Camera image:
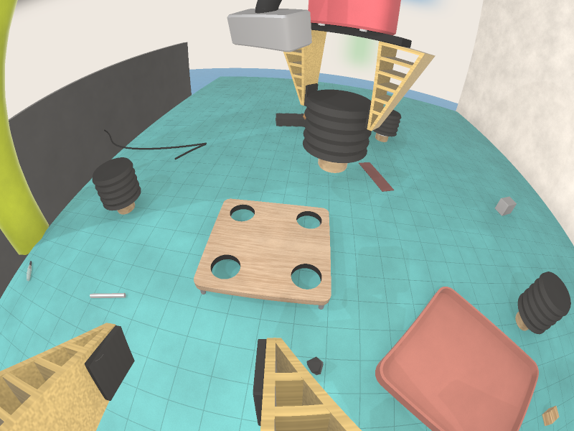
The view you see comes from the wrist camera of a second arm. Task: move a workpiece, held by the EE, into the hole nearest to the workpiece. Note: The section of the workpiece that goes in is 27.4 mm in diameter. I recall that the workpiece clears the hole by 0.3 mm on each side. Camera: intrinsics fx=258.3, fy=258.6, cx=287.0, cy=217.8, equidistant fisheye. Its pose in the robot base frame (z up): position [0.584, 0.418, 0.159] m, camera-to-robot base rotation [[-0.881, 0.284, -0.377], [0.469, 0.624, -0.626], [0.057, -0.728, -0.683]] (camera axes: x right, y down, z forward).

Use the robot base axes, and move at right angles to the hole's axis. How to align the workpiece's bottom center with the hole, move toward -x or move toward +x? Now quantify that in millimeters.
13.5 mm +x
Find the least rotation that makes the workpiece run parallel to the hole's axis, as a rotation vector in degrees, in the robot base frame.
[1, -3, 0]
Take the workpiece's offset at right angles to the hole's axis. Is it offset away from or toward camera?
Away
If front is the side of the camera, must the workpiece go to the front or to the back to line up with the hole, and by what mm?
To the front, 4.7 mm.
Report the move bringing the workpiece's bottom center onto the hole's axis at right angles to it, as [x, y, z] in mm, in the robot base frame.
[13.5, -5.1, 0.0]
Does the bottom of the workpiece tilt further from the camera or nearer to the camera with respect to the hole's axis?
further
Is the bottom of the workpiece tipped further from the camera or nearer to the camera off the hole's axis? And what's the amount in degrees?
3° further
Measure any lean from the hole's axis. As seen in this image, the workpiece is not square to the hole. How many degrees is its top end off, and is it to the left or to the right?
2 degrees, to the left
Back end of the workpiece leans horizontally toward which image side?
Left
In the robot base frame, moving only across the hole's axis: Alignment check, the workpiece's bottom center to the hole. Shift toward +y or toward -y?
-y
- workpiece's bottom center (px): (332,164)
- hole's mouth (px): (309,219)
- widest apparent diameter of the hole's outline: 26 px
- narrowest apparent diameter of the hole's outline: 17 px
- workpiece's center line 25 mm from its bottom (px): (335,141)
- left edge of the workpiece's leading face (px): (318,162)
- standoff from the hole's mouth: 69.2 mm
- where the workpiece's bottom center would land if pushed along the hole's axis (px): (321,218)
